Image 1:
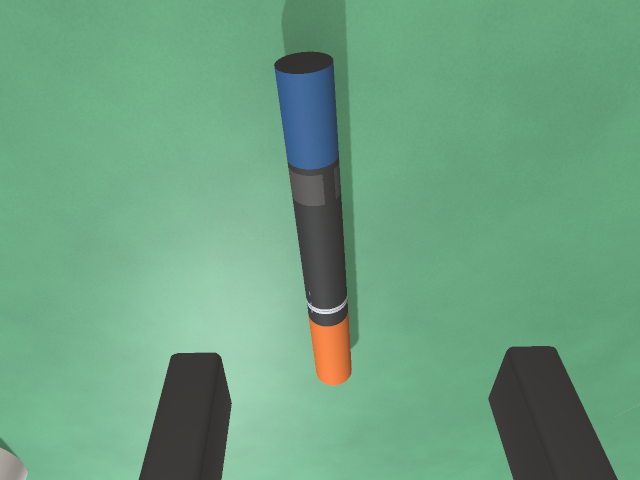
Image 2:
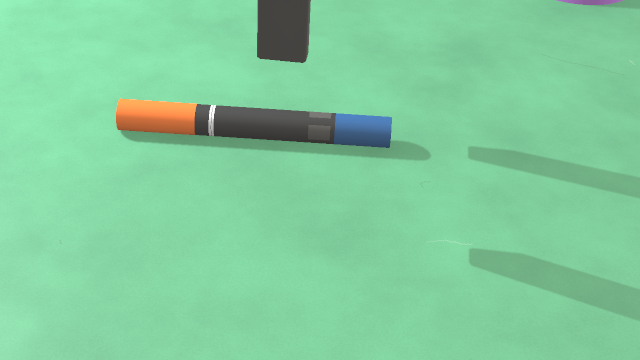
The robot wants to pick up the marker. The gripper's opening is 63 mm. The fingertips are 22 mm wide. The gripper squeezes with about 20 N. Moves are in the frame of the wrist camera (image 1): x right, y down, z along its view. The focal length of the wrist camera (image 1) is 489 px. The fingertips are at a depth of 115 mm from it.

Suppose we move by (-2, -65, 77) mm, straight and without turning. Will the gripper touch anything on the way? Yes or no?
Yes

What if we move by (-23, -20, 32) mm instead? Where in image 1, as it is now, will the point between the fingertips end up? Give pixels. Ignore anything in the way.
(275, 279)

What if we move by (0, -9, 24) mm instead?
(354, 322)

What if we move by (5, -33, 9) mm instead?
(380, 236)

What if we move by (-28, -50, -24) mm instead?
(221, 143)
